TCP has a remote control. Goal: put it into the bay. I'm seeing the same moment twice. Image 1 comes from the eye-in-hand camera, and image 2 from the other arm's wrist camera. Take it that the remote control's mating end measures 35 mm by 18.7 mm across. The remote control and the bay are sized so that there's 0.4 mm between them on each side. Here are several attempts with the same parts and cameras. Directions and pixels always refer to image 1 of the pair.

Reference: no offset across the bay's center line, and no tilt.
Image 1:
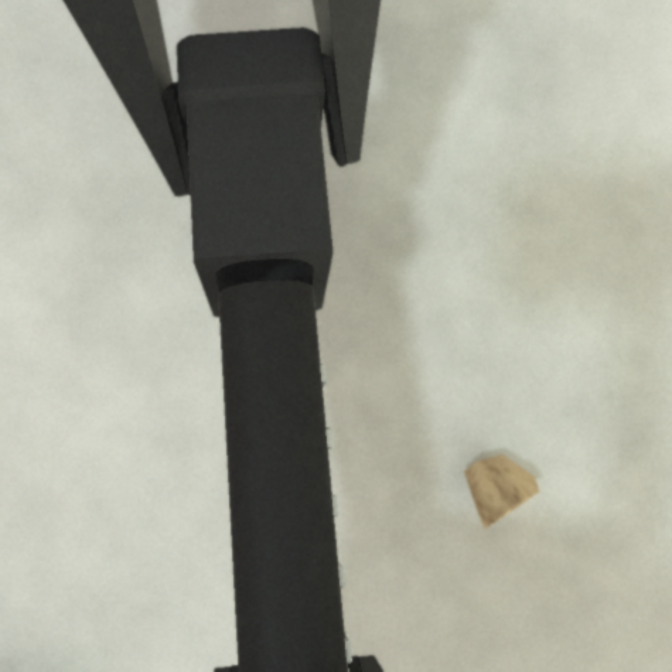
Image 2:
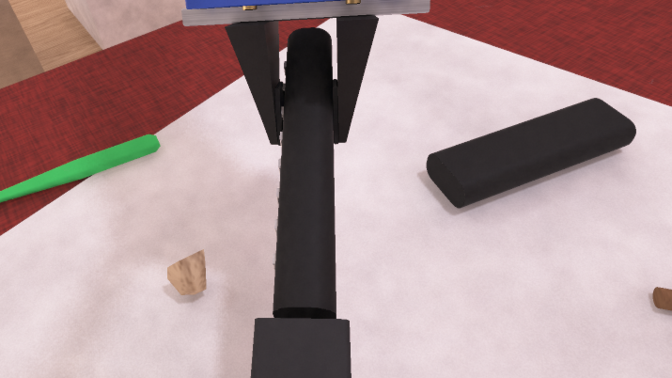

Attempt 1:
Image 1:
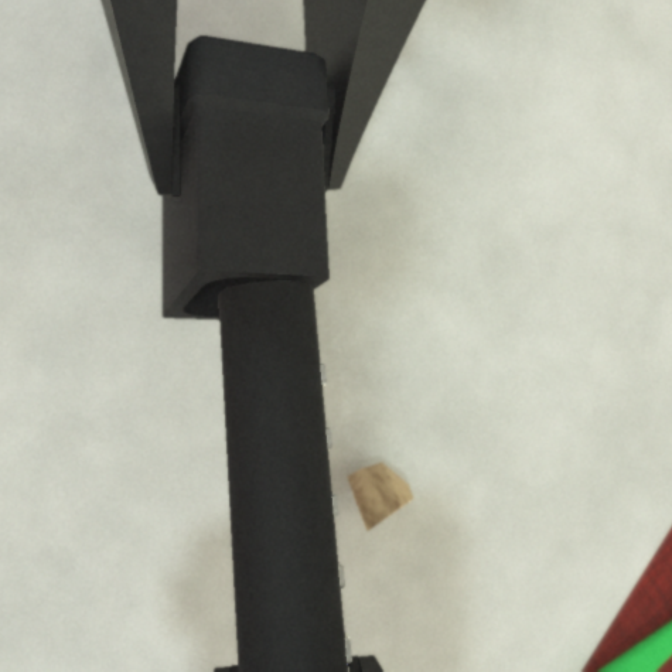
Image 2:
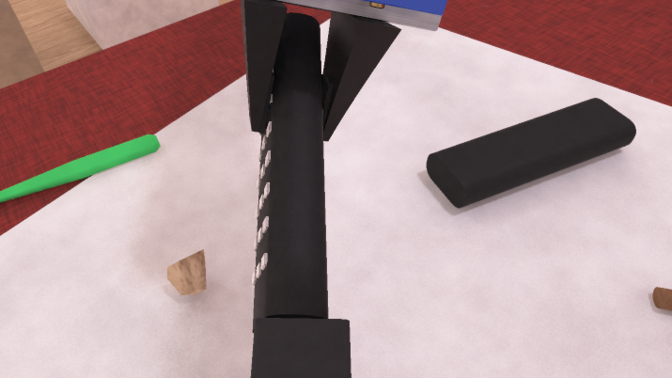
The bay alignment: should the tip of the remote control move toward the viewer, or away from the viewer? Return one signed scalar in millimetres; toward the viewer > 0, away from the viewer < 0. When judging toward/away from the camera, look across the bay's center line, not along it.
-1.9
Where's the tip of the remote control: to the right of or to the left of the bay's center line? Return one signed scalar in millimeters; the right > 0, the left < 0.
6.1
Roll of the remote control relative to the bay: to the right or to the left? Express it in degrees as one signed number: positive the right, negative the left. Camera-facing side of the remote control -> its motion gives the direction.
-18.5
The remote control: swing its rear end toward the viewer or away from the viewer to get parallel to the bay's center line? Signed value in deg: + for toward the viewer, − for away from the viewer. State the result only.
-3.0
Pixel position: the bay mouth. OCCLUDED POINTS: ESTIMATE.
[238, 299]

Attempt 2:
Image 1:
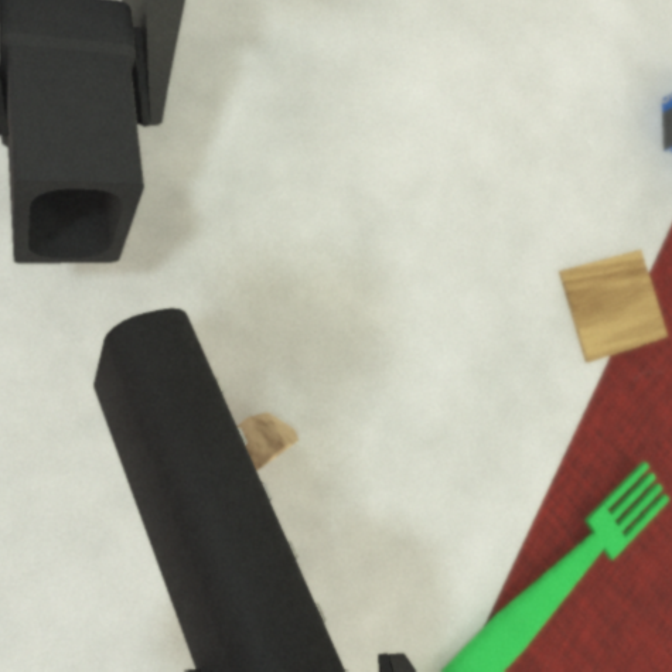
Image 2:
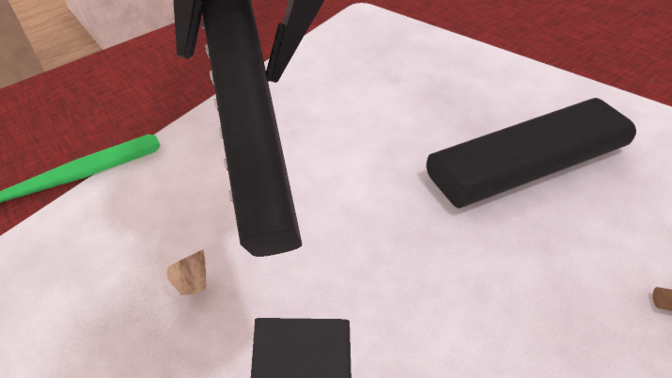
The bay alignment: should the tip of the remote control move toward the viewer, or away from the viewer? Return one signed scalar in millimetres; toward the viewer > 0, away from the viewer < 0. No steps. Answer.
1.8
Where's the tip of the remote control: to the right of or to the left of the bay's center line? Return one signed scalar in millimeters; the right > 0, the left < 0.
11.8
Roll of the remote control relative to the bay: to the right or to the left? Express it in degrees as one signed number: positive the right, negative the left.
2.7
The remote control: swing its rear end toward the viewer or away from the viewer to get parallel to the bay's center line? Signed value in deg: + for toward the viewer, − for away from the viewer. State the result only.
-10.6
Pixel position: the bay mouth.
[73, 227]
